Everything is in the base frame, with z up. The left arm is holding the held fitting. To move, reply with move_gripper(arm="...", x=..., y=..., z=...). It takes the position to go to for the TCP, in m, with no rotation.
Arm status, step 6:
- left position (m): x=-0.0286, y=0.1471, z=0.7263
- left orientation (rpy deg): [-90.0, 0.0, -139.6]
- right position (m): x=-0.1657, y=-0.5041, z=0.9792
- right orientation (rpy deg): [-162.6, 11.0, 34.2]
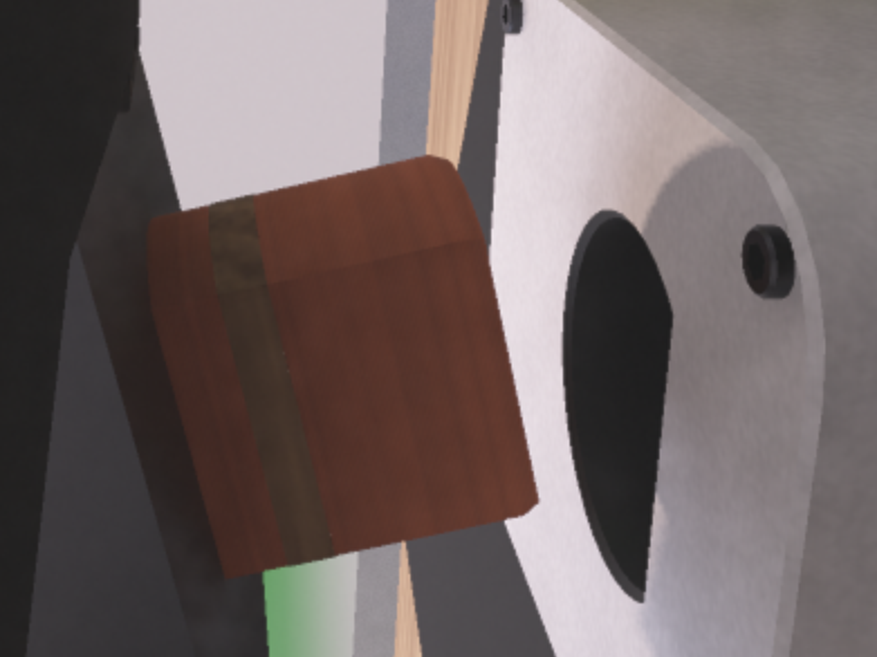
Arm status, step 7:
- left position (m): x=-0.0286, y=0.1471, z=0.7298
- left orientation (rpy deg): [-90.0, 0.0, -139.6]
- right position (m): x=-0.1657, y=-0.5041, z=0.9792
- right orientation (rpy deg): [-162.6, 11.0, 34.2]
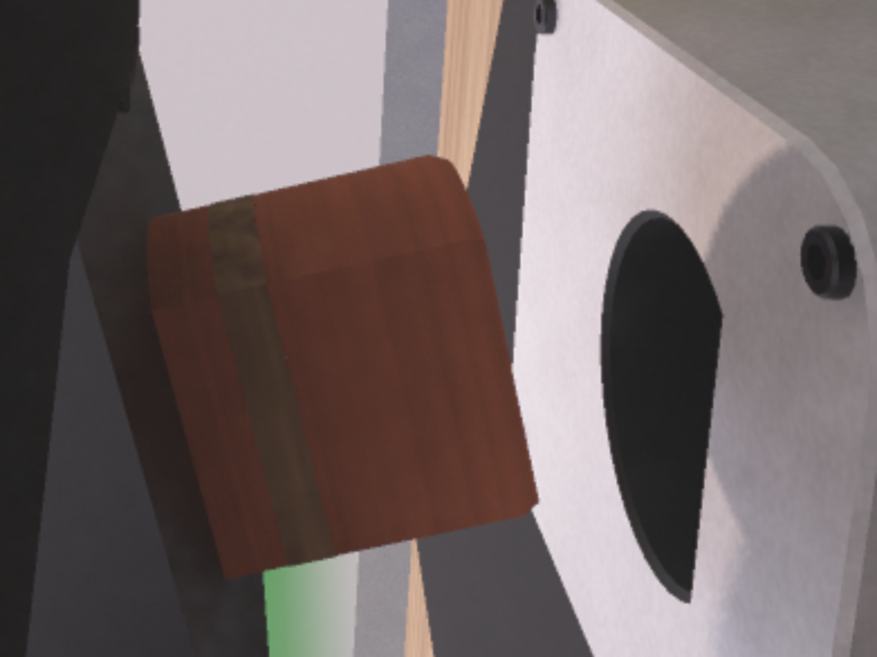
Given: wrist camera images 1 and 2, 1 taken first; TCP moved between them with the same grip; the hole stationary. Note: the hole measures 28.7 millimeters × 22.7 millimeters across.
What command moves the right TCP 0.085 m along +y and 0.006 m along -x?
move_gripper(arm="right", x=-0.1717, y=-0.4191, z=0.9792)

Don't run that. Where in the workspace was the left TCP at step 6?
x=-0.0286, y=0.1471, z=0.7263
